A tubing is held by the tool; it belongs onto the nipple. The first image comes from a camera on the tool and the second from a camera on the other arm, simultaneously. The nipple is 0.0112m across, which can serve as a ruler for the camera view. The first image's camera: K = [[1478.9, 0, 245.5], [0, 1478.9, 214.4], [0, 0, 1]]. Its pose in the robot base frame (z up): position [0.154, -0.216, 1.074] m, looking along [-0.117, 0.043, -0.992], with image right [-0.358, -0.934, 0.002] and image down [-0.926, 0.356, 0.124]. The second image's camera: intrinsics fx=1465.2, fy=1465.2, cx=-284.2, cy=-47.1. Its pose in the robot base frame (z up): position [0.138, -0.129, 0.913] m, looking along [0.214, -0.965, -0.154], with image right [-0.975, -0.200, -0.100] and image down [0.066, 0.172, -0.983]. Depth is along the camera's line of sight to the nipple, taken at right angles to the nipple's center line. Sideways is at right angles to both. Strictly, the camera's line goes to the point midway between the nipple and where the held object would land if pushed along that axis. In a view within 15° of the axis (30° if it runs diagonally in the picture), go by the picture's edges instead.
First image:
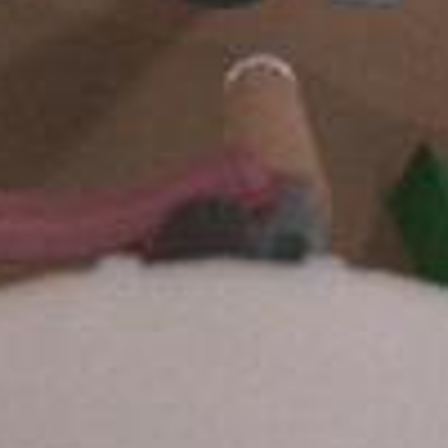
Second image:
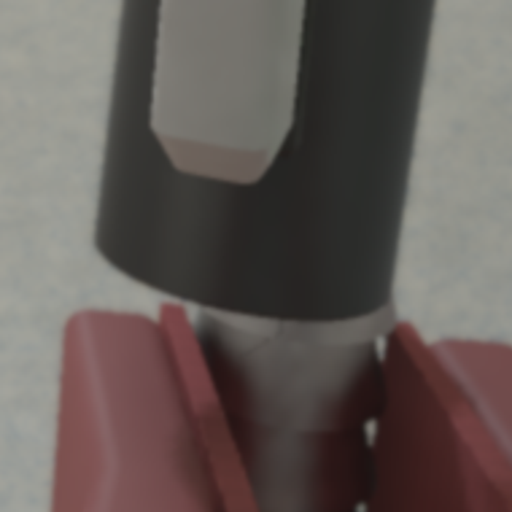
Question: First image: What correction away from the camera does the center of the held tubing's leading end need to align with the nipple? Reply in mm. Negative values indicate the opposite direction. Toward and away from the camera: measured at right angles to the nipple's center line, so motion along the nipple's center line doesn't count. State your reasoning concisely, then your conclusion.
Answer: The first image: leading end at [207, 245], nipple at [286, 250]
The second image: leading end at [237, 267], nipple at [296, 218]
Let g be the gap along the axis, d the offset away from the first image's camera, and s the offset to the right in the first image
s ≈ -10.2 mm
In the first image it looks -2.2 mm out along the axis: 0.28 g + 0.96 d + 0.09 s = -2.2
In the second image it looks -2.8 mm out along the axis: 0.94 g - 0.03 d + 0.35 s = -2.8
Solving: g = 0.8 mm, d = -1.6 mm
Answer: 1.6
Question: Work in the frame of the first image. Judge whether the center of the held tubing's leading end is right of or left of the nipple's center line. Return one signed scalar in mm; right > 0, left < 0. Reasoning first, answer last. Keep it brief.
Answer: Leading end at [207, 245], nipple at [286, 250]
Gap along the axis ≈ 0.7 mm
Pushed straight on, it lands at [207, 244]
Its miss has a component of 78.5 px left
Scale that way ≈ 7.67 px/mm
Offset = 78.5 / 7.67 = 10.2 mm
Answer: -10.2
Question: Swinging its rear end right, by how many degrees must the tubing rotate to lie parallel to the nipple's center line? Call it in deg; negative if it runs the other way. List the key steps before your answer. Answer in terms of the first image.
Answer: Leading end at [207, 245]
10 mm back along its center line: [214, 269]
If it were straight, that would be at [207, 267]
The difference has a component of 7.0 px right
At about 8.11 px/mm, that's 7.0 / 8.11 = 0.9 mm
Its rear end leans asin(0.9 / 10) = 5° that way, so its leading end points left
Answer: -5
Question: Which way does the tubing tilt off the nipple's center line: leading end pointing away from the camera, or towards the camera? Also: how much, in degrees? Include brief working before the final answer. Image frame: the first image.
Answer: If it were straight, the tubing would be seen about 16° from end-on
It's seen about 17° from end-on
Its rear end leans 17 - 16 = 1° away from the camera, so its leading end points towards the camera
Answer: towards, 1°
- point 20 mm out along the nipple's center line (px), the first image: [294, 296]
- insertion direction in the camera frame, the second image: [-0.02, 0.98, 0.21]
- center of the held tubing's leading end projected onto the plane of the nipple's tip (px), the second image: [235, 281]
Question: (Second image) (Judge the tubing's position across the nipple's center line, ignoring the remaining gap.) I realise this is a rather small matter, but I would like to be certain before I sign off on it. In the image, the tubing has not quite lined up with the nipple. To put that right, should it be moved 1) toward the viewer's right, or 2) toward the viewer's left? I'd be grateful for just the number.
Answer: 1
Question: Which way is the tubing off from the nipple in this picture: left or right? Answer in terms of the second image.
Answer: left
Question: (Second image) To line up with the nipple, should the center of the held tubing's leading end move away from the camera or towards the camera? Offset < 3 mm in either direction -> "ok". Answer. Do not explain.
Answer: away
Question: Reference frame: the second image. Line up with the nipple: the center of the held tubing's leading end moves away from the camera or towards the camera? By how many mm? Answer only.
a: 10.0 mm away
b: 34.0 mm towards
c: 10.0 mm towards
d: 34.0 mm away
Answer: a
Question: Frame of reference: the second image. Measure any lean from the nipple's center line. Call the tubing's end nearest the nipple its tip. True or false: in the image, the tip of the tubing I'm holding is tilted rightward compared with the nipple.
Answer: False
